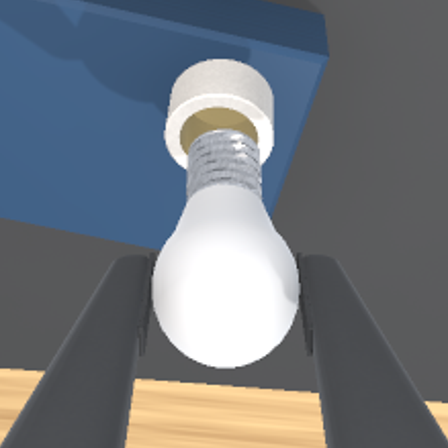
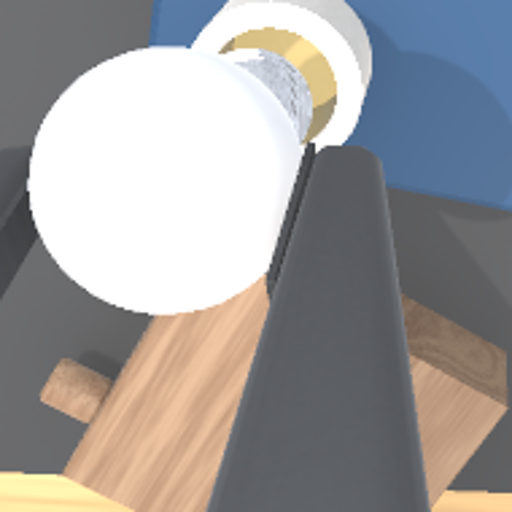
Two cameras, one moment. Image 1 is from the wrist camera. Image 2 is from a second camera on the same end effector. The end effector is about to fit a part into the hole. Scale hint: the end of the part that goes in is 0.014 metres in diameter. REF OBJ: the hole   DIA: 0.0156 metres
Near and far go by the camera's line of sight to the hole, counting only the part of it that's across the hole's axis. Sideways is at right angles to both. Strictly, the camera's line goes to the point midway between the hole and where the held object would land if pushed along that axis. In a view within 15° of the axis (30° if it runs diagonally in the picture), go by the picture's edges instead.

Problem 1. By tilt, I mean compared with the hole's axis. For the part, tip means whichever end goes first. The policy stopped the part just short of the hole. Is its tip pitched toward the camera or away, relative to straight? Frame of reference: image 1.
Its tip is pitched toward the camera.
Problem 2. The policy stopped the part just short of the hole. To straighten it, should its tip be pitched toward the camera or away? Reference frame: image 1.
Its tip should be pitched away from the camera.
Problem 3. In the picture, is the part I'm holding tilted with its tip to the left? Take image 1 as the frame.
Yes
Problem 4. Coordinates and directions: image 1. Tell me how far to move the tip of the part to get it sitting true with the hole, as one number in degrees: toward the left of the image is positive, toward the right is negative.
-4°
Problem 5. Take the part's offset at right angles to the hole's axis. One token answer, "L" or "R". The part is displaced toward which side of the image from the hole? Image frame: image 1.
R
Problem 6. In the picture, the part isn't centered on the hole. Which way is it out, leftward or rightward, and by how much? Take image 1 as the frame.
Rightward, 1.1 mm
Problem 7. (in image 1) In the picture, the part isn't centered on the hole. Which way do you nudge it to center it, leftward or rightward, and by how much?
Leftward, 1.1 mm
